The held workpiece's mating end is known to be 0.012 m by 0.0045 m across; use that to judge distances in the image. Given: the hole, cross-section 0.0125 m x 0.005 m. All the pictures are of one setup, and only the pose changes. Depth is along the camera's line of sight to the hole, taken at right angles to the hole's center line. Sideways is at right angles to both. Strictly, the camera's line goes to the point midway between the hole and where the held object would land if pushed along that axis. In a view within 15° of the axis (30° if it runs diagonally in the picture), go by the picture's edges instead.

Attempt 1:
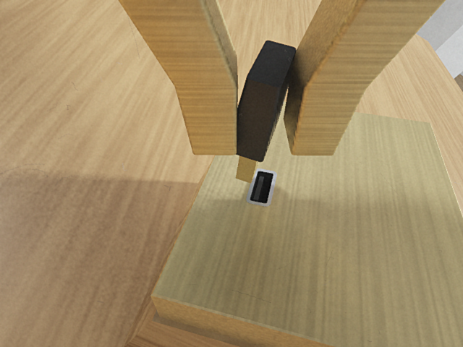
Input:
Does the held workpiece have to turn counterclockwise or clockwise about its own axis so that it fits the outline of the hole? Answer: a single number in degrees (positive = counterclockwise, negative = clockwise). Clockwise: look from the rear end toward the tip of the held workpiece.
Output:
4

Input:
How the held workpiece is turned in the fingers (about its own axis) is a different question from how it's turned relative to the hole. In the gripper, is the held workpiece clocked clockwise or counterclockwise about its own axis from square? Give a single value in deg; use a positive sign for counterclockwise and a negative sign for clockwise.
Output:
-19

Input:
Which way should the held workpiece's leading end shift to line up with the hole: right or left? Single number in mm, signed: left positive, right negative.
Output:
-4.1
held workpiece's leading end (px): [249, 165]
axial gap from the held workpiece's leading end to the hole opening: 8.2 mm

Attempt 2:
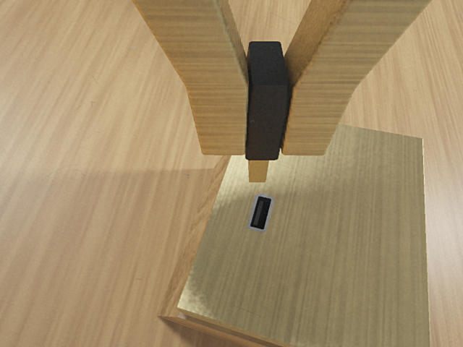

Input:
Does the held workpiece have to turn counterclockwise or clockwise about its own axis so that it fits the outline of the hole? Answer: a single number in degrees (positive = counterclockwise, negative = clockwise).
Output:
-17

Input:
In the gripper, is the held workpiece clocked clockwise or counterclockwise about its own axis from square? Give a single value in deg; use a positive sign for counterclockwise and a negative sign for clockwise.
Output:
0

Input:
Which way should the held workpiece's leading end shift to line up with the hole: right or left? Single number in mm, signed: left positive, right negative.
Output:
-2.1
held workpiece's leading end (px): [256, 165]
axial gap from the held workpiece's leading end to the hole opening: 29.5 mm

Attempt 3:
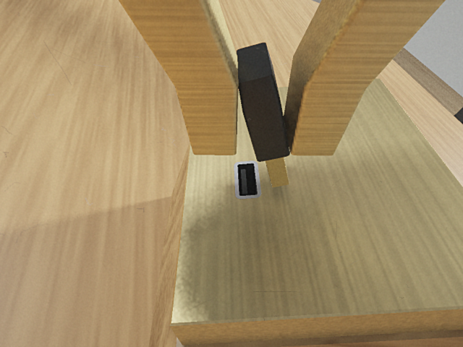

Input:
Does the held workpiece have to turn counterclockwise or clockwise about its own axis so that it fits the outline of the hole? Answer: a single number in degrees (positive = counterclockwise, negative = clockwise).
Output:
1

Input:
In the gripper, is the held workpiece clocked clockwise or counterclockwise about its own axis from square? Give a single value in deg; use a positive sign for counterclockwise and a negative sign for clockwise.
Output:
0

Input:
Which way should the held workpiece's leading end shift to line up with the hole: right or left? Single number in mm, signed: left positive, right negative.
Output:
8.7
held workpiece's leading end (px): [278, 170]
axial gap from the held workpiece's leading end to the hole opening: 3.2 mm

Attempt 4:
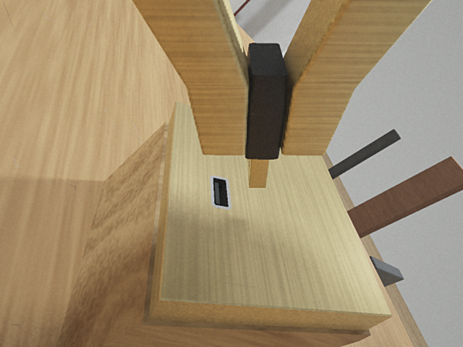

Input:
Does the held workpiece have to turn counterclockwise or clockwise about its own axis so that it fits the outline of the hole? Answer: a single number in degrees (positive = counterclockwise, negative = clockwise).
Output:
5

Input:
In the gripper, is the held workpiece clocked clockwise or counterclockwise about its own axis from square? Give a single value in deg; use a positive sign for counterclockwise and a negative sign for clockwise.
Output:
0

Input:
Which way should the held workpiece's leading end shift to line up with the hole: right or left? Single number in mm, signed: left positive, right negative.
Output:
6.4
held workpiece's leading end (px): [255, 172]
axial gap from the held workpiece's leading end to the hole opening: 21.6 mm

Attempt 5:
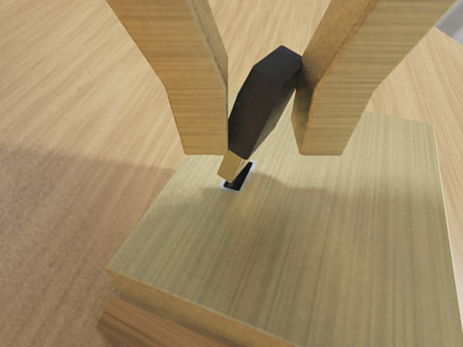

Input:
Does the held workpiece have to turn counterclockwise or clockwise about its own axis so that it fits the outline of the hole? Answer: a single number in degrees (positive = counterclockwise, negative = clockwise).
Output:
9

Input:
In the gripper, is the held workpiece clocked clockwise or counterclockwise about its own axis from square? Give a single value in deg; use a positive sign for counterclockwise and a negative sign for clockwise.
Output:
-31

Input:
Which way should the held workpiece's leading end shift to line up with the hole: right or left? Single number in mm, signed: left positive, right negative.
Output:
-1.3
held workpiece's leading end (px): [234, 166]
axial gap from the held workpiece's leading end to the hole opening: 4.7 mm

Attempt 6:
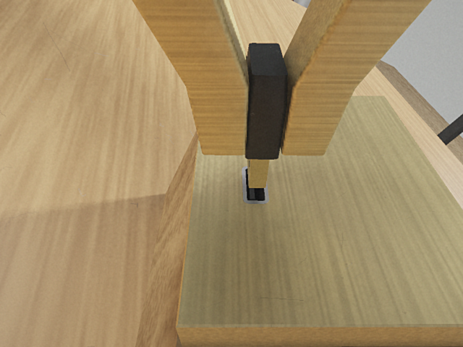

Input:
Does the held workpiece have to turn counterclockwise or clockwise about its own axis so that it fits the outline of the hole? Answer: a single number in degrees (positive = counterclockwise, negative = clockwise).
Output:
0

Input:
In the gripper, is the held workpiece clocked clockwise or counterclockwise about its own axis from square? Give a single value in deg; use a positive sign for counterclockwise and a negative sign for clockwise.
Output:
0

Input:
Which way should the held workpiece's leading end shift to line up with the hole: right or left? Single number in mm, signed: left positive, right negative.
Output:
0.0
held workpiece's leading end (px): [255, 172]
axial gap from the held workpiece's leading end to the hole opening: 4.7 mm
